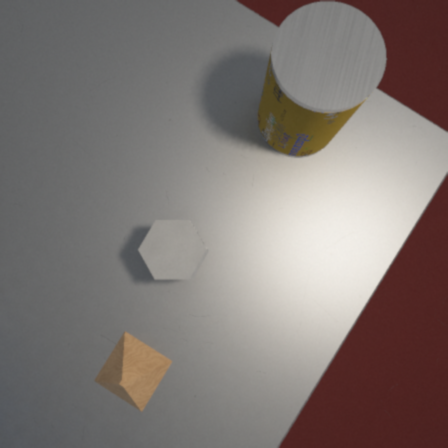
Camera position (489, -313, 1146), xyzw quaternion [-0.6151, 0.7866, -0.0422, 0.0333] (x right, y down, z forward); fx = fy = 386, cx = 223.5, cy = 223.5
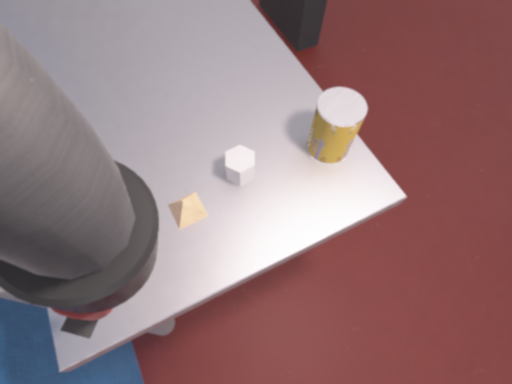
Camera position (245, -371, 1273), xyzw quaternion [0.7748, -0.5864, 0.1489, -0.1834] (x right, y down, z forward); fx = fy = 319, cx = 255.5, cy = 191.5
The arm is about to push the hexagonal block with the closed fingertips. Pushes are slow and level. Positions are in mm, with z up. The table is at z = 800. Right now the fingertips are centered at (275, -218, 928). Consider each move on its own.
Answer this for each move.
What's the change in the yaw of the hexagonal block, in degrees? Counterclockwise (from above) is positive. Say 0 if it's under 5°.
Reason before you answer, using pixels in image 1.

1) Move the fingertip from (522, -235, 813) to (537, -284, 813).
Center of mass: (175, 250)
Path: (126, 249) to (178, 219)
Looking along the push, its line passes 23 mm left of the center of mass.
Pushing on the left turns it clockwise.
Answer: -61

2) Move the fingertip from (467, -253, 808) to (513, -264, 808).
Center of mass: (175, 250)
Path: (162, 307) to (163, 252)
Looking along the push, its line passes 13 mm left of the center of mass.
Pushing on the left turns it clockwise.
Answer: -19

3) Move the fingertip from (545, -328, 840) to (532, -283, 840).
Center of mass: (175, 250)
Path: (225, 192) to (174, 222)
Looking along the push, its line passes 18 mm right of the center of mass.
Pushing on the right turns it counterclockwise.
Answer: 15
